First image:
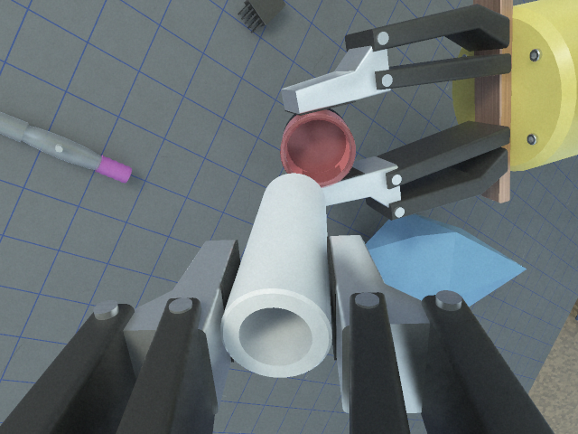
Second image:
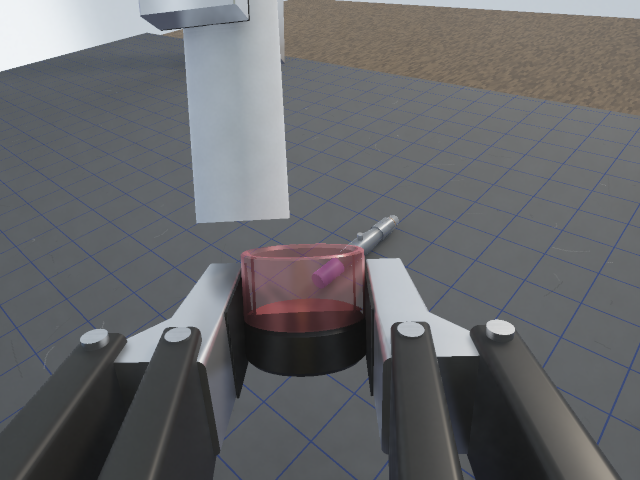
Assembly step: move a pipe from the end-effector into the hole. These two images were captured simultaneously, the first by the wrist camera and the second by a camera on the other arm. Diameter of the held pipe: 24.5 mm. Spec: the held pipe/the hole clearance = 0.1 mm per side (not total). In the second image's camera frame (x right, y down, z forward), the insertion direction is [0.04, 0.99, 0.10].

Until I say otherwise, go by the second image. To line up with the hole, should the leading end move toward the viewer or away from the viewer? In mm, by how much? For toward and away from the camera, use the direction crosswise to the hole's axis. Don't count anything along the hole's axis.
Toward, 14.4 mm
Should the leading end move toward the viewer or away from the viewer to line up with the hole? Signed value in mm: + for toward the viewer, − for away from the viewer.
+14.4
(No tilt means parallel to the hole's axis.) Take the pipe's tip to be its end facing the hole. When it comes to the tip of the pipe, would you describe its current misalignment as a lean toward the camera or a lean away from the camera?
Toward
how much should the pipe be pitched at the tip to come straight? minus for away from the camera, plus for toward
-2.4°
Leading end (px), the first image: (294, 203)
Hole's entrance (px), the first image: (317, 152)
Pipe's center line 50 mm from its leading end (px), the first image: (284, 272)
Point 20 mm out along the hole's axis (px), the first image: (320, 166)
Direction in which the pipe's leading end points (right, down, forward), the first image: [0.08, -0.41, 0.91]
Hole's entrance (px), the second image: (302, 250)
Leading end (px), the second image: (243, 220)
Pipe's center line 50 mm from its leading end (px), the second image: (231, 28)
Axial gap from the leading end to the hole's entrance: 6.9 mm
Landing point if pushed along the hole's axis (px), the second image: (245, 246)
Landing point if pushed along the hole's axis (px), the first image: (294, 197)
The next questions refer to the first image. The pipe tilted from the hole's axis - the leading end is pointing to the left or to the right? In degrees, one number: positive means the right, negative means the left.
+2.1
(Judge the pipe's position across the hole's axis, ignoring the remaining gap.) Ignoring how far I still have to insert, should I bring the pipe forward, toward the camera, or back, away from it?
I should bring it forward.
